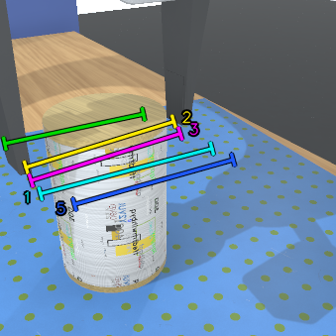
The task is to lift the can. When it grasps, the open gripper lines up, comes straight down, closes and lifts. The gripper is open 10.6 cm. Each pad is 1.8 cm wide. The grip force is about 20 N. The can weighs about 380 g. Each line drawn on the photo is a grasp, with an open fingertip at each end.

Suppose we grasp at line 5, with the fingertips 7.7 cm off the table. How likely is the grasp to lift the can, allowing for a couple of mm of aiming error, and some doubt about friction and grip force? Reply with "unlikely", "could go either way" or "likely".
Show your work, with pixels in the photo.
Open fingertips: (74, 204) and (233, 159)
Way in: clear.
The fingers overlap it by 3.3 cm from their tips.
They meet a corner or a slope.
That's too steep for friction to hold.
Answer: unlikely
